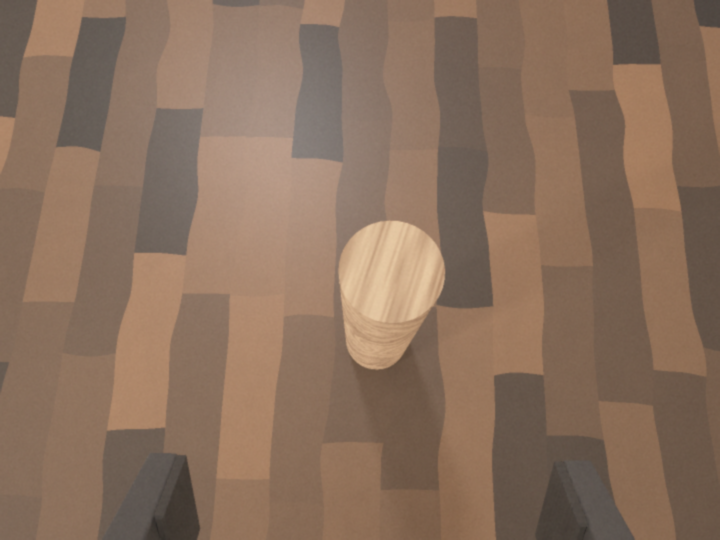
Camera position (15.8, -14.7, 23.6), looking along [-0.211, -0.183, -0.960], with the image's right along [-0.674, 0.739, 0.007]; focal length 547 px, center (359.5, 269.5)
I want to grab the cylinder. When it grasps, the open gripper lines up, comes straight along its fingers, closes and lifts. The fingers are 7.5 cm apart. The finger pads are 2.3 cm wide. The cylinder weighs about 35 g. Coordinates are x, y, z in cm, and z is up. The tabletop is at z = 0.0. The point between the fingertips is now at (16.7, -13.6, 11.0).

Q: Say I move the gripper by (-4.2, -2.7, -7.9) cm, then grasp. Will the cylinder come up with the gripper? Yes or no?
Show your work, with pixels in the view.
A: Open fingertips: (285, 329) and (483, 332)
Their height above the table: 3.1 cm
Way in: clear.
The fingers overlap it by 2.7 cm from their tips.
Width at the pads: 2.5 cm
Once gripped, the pads press on it head-on.
Weight: about 35 g
Center of mass: (381, 313)
The pads can hold that.
Answer: Yes
